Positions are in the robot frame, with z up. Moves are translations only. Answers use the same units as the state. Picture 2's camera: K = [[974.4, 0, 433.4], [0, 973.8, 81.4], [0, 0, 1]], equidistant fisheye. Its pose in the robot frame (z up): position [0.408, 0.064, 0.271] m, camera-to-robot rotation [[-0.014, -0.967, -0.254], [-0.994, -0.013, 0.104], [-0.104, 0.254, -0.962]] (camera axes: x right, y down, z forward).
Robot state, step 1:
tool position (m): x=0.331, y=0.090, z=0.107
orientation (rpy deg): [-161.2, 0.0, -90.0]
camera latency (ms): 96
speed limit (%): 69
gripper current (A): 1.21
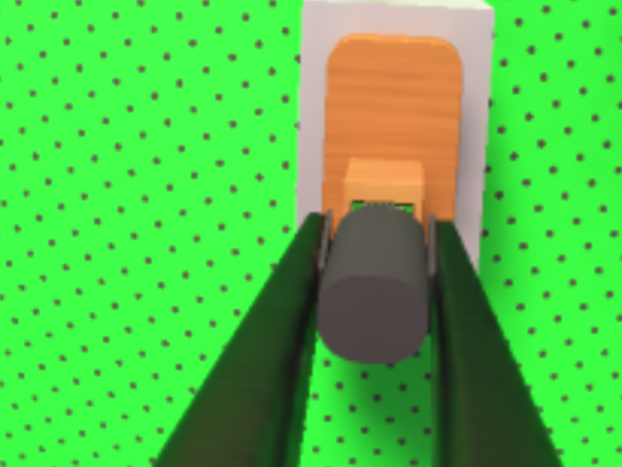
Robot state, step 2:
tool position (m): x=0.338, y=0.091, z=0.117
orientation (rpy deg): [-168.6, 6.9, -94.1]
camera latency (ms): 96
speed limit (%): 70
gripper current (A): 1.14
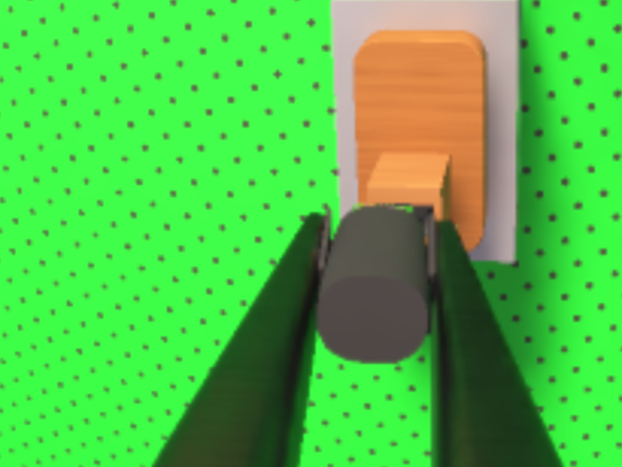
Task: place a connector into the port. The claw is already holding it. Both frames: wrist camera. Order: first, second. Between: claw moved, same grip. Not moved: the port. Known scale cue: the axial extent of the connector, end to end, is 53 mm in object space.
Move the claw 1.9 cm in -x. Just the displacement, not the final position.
x=-0.019, y=0.000, z=0.000
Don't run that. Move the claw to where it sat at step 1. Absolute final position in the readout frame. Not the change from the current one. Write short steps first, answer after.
Now at x=0.338, y=0.091, z=0.117
Move by x=-0.007, y=-0.001, z=-0.010
x: 0.338 - 0.007 = 0.331
y: 0.091 - 0.001 = 0.090
z: 0.117 - 0.010 = 0.107
Answer: x=0.331, y=0.090, z=0.107
